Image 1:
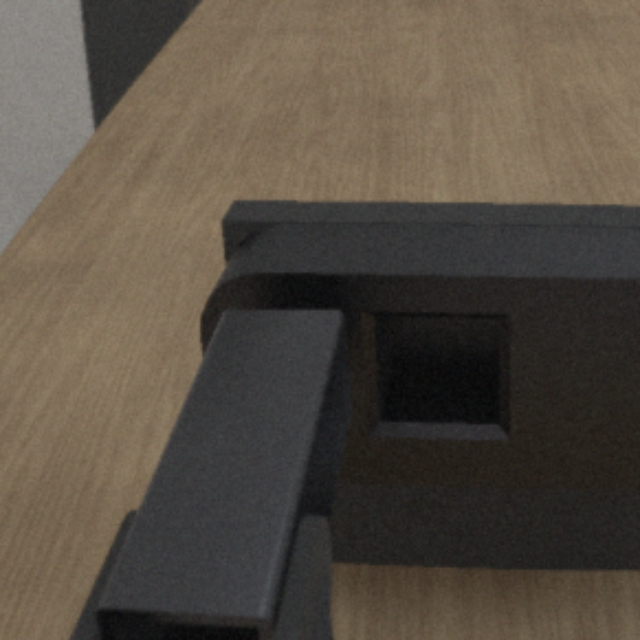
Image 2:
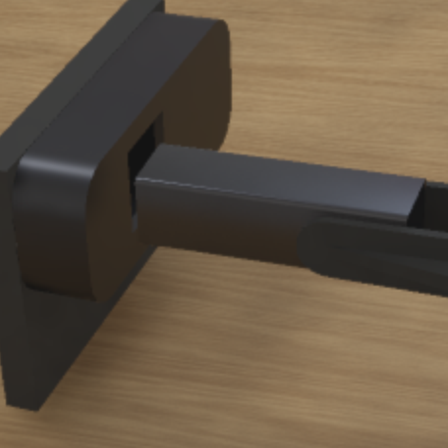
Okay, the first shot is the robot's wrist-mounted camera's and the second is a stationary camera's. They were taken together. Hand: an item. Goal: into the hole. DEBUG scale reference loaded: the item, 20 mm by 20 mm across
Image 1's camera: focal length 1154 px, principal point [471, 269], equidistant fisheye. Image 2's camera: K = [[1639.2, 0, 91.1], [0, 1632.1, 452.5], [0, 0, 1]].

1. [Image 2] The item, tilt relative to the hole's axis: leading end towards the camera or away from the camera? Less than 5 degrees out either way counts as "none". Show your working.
Leading end at [150, 193]
30 mm back along its center line: [259, 208]
If it were straight, that would be at [258, 210]
The difference has a component of 1.1 px away from the camera
At about 1.15 px/mm, that's 1.1 / 1.15 = 1.0 mm
Its rear end leans asin(1.0 / 30) = 2° that way, so its leading end points towards the camera
=> none
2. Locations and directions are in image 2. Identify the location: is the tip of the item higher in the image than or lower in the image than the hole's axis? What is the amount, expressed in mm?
Lower, 5.7 mm
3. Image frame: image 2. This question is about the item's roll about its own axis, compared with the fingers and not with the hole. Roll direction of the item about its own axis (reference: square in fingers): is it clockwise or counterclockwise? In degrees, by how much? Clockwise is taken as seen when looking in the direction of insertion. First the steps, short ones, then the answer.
Across its leading end, its midline runs from [148, 160] to [152, 225]
Square in the fingers, that would run from [148, 160] to [152, 225]
So it's rolled about 0°
=> 0 degrees
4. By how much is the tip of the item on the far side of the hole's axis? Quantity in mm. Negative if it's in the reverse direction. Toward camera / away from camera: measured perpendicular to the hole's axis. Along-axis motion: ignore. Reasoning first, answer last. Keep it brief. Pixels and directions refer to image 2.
Image 2: leading end at [150, 193], hole at [147, 171]
Image 1: leading end at [287, 364], hole at [436, 377]
Let g be the gap along the axis, d the offset away from image 2's camera, and s the offset downward in image 2
s ≈ 5.7 mm
In image 2 it looks 1.6 mm out along the axis: 0.93 g + 0.36 d = 1.6
In image 1 it looks -24.2 mm across the axis (right is positive): 0.91 d - 0.41 s = -24.2
Solving: g = 11.0 mm, d = -24.0 mm
=> -24.0
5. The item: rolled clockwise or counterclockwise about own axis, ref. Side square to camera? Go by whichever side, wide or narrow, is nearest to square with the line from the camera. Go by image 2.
Counterclockwise
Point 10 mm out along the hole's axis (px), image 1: [432, 408]
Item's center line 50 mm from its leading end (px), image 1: [227, 563]
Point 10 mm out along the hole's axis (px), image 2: [181, 176]
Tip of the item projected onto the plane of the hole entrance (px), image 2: [112, 187]
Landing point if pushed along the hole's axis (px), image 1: [299, 332]
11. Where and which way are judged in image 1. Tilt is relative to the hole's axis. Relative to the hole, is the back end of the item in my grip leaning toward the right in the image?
Yes
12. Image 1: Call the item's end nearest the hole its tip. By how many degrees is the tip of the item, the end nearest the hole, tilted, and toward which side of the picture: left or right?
2° to the left
